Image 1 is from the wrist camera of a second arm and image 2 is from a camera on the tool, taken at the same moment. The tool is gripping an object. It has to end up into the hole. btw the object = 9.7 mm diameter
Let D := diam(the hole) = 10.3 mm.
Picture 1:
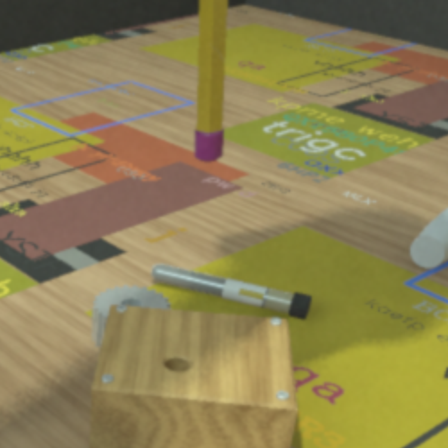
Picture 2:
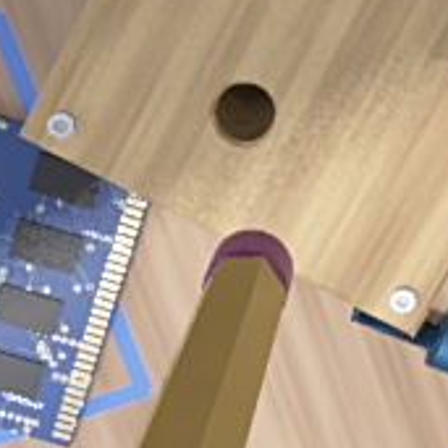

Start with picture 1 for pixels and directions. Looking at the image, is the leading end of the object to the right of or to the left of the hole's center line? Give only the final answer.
right
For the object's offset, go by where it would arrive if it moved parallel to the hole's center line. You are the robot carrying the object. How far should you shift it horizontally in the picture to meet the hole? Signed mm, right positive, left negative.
-3.1 mm
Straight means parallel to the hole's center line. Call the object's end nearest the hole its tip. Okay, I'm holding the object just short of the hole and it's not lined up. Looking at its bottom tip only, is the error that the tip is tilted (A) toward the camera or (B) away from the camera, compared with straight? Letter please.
B
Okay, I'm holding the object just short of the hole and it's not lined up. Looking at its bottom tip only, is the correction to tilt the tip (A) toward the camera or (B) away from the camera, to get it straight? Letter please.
A
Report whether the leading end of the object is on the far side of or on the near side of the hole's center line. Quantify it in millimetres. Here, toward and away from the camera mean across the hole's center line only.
far side, 0.7 mm
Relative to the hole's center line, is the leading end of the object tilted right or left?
right
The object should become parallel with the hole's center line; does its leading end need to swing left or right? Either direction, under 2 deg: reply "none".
left
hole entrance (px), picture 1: (177, 363)
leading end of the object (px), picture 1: (208, 157)
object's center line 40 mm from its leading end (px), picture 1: (212, 35)
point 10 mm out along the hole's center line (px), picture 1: (179, 342)
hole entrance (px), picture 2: (245, 113)
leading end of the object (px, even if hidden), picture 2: (253, 266)
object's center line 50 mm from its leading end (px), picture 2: (195, 431)
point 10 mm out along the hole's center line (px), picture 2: (243, 125)
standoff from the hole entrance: 84.4 mm
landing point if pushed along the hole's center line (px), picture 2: (263, 118)
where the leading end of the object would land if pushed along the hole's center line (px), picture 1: (185, 363)
